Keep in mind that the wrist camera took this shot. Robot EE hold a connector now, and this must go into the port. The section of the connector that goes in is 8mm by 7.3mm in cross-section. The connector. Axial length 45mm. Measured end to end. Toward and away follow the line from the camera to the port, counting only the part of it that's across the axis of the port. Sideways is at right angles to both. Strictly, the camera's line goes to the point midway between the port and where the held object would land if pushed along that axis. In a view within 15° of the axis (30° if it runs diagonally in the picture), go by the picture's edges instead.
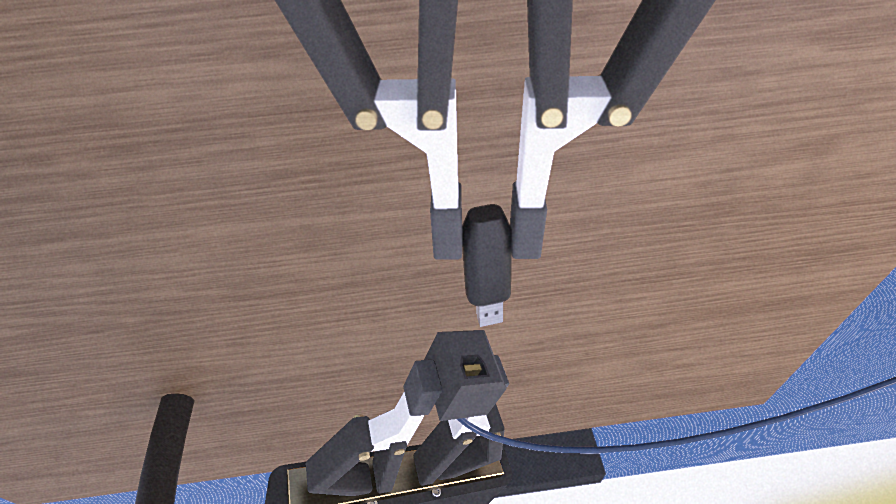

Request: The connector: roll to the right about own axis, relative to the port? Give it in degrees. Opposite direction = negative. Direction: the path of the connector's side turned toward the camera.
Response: -4
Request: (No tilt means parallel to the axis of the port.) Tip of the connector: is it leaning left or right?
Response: Right.
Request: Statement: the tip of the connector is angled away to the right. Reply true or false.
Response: true
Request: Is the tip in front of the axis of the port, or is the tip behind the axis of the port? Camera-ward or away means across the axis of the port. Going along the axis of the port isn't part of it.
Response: behind
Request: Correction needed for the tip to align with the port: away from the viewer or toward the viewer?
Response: toward
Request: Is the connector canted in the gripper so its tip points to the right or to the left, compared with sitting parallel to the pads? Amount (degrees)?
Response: right, 2°
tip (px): (488, 317)
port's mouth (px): (473, 366)
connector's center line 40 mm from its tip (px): (486, 226)
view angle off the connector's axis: 41°
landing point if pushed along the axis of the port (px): (468, 351)
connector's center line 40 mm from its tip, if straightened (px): (537, 233)
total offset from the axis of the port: 6 mm
